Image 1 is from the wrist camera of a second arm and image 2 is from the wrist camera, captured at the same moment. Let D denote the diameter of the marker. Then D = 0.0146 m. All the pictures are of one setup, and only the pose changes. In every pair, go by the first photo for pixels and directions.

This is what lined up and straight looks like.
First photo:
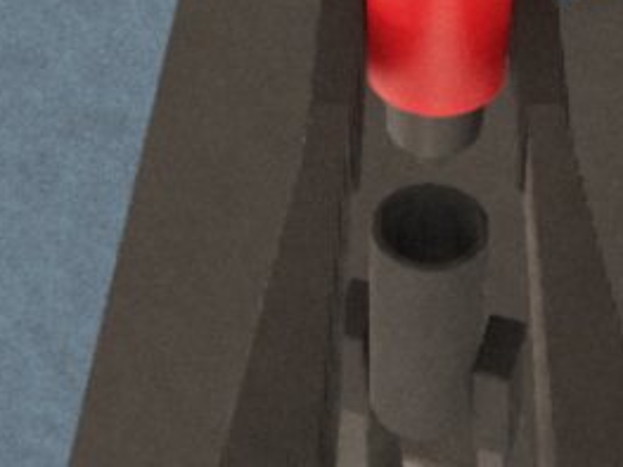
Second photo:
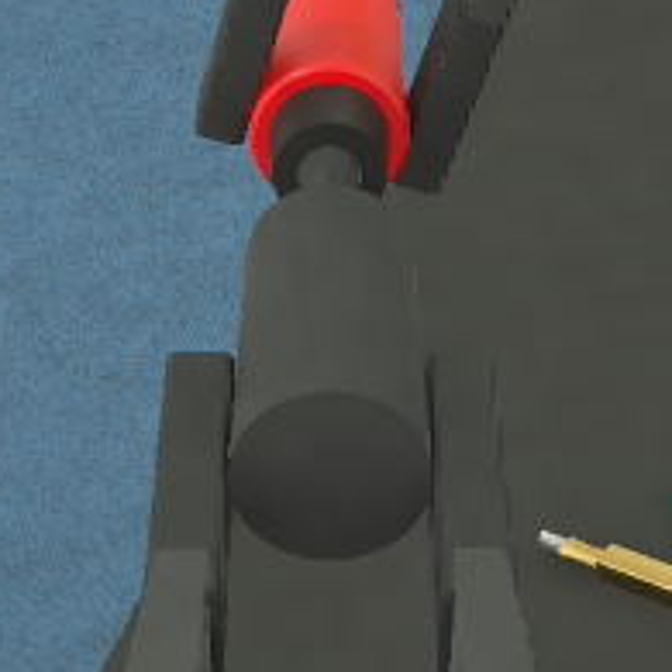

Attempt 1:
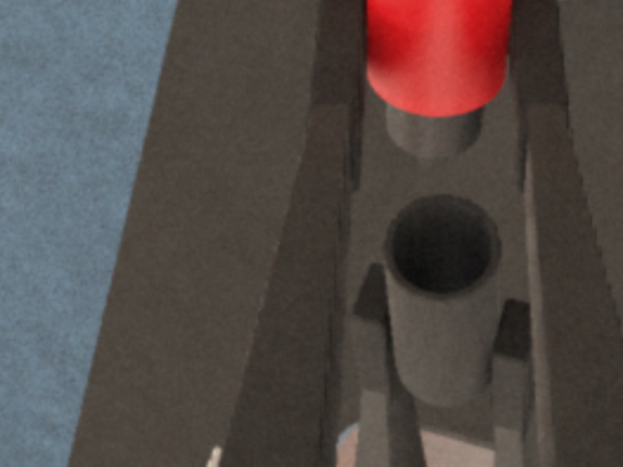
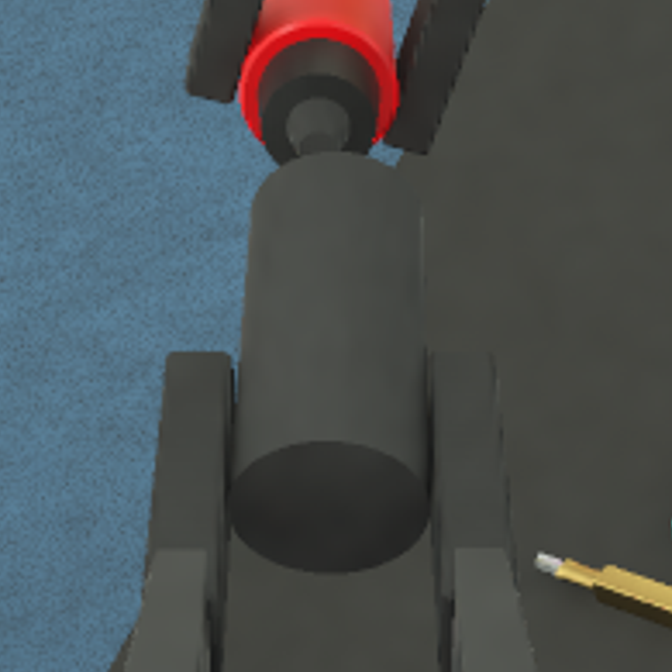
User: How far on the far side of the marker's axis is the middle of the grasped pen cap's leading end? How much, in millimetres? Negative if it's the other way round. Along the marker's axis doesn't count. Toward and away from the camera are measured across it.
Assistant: -1
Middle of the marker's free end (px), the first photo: [432, 158]
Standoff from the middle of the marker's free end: 17 mm

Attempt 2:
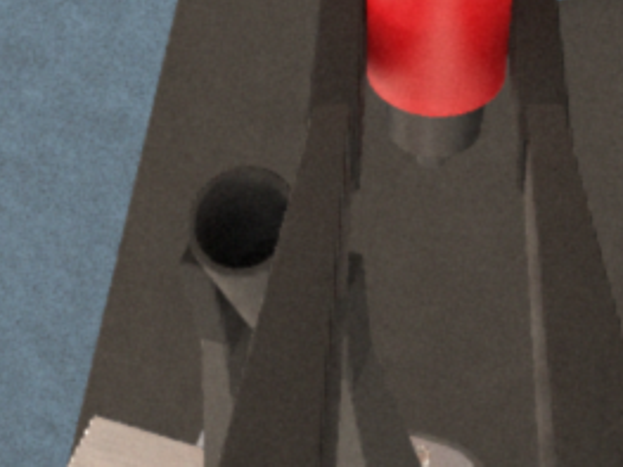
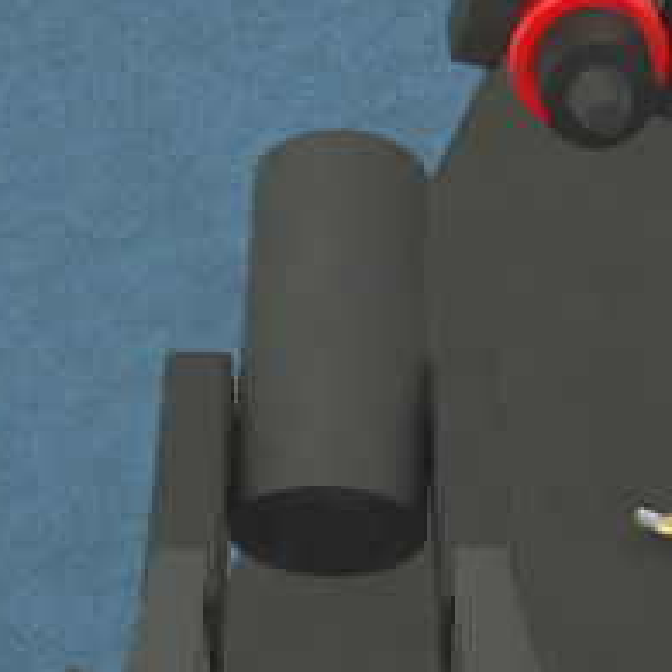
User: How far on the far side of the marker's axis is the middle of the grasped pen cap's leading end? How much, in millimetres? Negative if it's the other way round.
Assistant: 9
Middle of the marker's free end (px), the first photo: [432, 158]
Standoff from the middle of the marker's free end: 20 mm

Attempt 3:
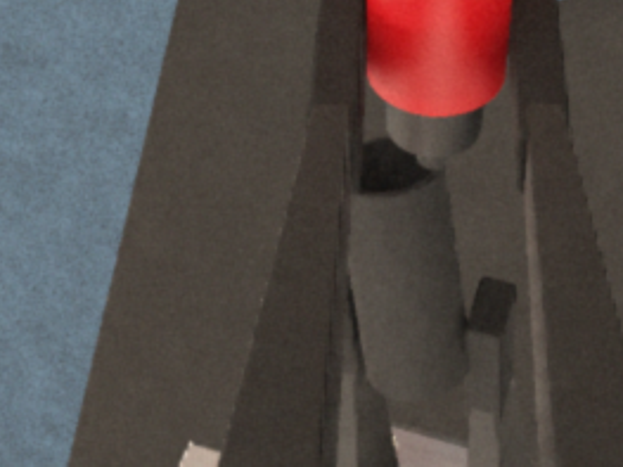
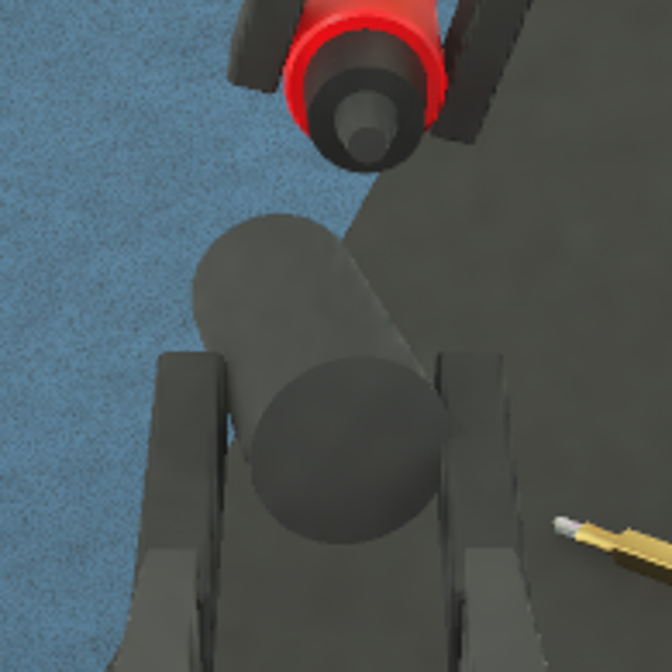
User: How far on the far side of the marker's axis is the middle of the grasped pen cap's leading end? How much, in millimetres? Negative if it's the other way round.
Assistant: 13
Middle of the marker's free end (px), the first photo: [432, 158]
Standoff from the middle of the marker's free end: 14 mm
